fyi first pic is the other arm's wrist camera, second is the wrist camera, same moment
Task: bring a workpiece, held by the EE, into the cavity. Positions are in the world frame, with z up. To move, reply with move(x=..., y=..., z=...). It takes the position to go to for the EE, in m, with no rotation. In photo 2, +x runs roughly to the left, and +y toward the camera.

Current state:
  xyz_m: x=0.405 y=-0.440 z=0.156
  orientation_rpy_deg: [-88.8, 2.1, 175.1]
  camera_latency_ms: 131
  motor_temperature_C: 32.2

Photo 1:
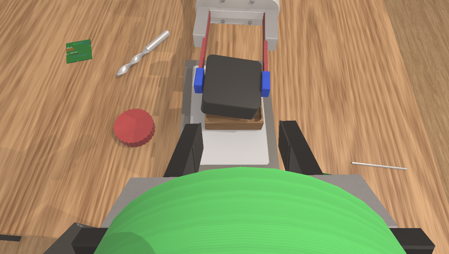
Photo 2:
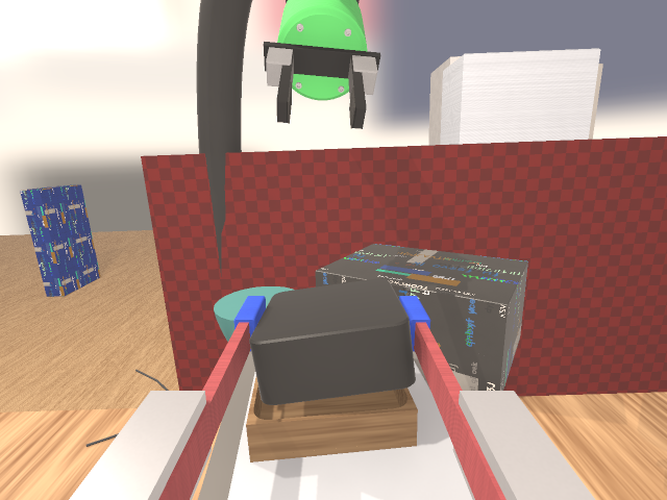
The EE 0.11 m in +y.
move(x=0.405, y=-0.330, z=0.156)
